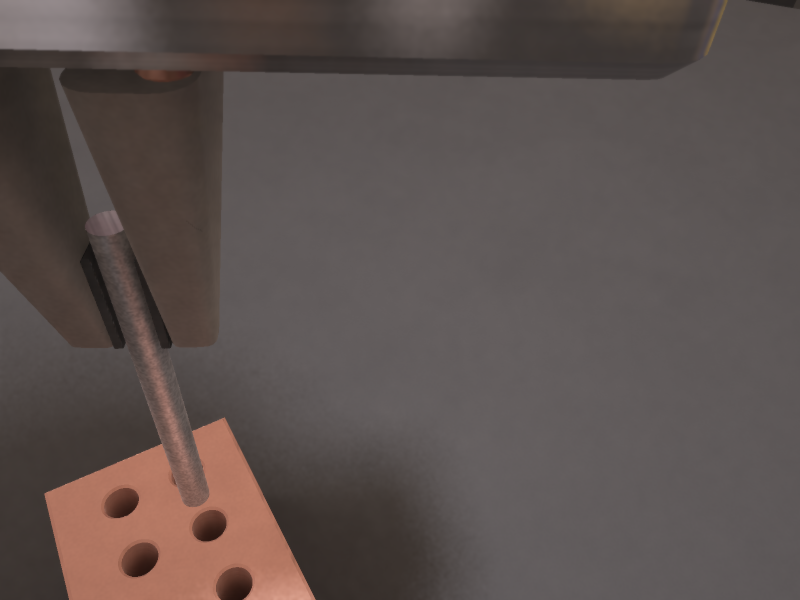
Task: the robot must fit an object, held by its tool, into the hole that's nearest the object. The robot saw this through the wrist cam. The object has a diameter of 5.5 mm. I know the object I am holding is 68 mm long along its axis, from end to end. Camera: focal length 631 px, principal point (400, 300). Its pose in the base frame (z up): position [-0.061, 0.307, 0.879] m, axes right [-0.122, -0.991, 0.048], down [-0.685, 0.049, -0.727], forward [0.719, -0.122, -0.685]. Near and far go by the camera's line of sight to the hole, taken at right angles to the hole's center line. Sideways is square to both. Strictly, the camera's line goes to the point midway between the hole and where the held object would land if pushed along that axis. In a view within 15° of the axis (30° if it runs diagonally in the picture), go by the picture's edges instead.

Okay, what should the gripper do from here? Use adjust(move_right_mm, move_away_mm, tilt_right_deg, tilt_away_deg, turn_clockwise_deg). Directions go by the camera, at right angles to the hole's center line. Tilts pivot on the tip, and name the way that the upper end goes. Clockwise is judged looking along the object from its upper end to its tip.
adjust(0.7, 0.4, 0, 0, 0)

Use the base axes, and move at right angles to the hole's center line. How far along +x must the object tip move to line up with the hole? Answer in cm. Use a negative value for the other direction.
0.06

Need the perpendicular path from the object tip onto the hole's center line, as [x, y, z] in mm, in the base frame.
[0.6, -0.5, 0.0]

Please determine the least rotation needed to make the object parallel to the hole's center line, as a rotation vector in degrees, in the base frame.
[0, 0, 0]

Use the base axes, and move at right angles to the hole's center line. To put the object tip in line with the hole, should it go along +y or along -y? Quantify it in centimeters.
0.05 cm -y

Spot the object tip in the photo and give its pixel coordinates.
(195, 494)

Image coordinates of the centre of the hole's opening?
(209, 524)

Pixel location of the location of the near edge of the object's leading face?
(199, 505)

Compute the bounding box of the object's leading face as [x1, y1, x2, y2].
[181, 482, 209, 507]

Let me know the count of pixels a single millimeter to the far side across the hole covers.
4.1

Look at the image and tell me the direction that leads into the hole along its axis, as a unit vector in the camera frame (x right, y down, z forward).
[-0.05, 0.73, 0.68]

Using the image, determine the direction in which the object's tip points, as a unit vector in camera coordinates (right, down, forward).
[-0.06, 0.73, 0.68]

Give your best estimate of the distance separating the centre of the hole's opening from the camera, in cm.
15.2 cm

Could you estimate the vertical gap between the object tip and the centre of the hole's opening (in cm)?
1.36

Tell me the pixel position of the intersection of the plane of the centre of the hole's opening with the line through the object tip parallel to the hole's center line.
(206, 527)
